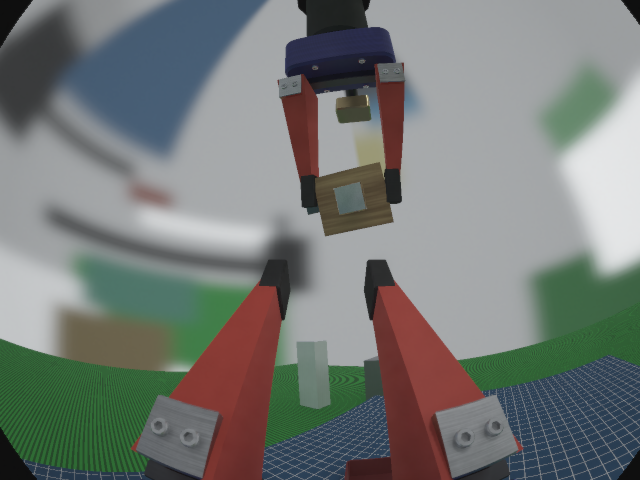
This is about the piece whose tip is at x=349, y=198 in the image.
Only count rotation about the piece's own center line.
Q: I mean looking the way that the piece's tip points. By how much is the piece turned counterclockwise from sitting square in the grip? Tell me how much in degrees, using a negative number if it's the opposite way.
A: -9.5

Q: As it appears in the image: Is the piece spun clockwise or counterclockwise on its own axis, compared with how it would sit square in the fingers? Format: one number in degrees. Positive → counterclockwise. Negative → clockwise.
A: 9.5

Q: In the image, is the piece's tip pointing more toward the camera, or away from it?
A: Toward

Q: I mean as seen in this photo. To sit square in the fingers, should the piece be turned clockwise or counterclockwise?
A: Clockwise

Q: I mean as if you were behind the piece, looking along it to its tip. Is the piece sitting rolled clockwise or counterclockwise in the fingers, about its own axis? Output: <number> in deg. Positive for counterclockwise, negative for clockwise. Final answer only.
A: -9.5
